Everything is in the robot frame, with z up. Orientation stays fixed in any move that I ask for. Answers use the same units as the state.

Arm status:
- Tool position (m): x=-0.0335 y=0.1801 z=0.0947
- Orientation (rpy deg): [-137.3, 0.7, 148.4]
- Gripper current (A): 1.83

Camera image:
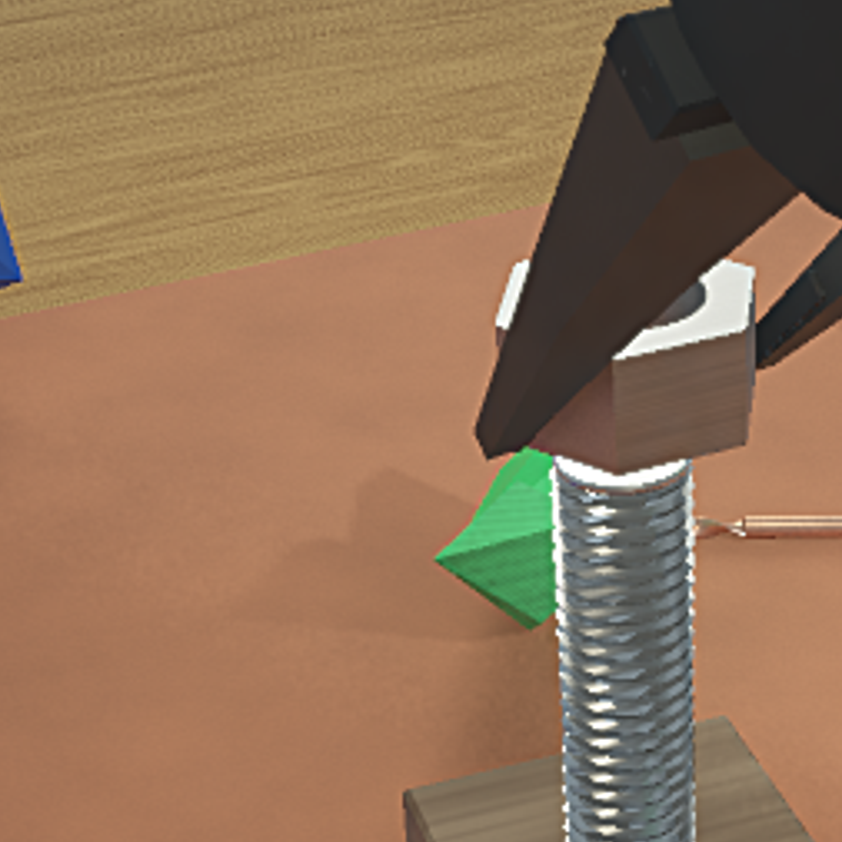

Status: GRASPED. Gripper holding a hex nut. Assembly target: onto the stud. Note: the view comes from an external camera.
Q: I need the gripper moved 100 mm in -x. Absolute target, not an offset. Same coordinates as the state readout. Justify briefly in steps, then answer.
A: Now at x=-0.0335 y=0.1801 z=0.0947
Move by x=-0.1000 y=0.0000 z=0.0000
x: -0.0335 - 0.1000 = -0.1335
y: 0.1801 + 0.0000 = 0.1801
z: 0.0947 + 0.0000 = 0.0947
Answer: x=-0.1335 y=0.1801 z=0.0947
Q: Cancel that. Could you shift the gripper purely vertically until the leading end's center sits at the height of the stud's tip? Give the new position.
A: x=-0.0335 y=0.1801 z=0.0842
